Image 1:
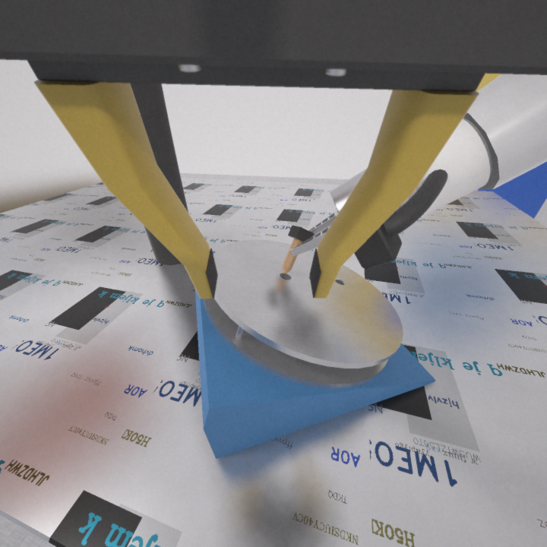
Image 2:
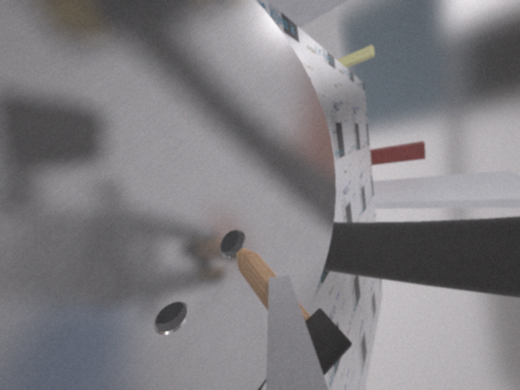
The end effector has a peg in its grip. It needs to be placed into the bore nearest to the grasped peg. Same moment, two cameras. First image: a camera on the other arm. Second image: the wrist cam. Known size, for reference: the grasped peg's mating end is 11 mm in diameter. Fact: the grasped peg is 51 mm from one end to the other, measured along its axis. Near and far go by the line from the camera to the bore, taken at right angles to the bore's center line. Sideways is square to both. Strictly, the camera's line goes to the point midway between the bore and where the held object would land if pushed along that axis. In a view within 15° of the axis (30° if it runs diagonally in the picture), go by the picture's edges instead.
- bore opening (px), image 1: (285, 276)
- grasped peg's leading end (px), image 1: (284, 272)
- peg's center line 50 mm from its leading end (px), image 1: (302, 230)
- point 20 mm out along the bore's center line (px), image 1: (291, 260)
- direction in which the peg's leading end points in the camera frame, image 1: [-0.39, 0.91, 0.12]
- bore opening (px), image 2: (233, 244)
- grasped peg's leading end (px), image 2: (241, 252)
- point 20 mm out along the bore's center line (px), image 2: (262, 263)
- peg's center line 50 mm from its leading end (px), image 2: (326, 362)
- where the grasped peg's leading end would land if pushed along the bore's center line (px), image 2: (239, 251)
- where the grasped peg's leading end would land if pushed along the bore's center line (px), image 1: (284, 273)

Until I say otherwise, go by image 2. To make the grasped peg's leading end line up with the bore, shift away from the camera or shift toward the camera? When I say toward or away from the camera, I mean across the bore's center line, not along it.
toward

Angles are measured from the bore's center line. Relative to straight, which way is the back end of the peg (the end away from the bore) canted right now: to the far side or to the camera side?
Far side

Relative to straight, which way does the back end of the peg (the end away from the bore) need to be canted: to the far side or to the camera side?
Camera side

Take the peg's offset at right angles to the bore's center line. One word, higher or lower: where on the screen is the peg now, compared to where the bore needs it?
lower

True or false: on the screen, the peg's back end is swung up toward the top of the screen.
False

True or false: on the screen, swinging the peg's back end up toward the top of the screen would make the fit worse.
False
